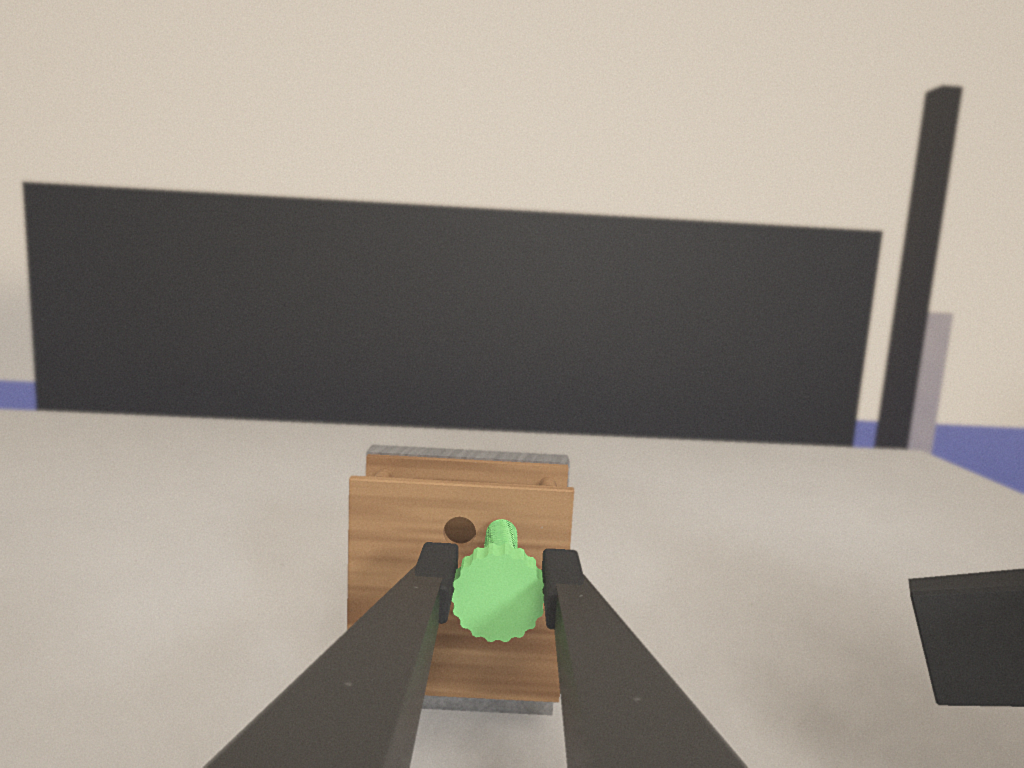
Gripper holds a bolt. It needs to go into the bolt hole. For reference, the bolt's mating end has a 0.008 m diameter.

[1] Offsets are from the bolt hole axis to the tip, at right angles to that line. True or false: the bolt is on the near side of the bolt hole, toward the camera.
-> True

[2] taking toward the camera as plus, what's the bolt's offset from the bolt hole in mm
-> +2.0 mm

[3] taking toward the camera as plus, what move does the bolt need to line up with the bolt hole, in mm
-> -2.0 mm

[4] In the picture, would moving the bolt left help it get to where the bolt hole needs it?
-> Yes
